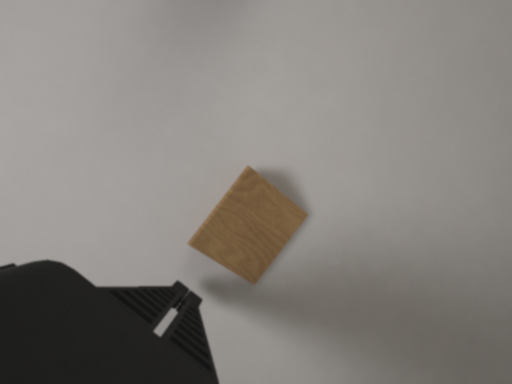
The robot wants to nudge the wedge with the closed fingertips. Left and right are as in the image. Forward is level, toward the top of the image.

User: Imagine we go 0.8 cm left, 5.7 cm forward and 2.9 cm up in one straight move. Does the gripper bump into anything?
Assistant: No.
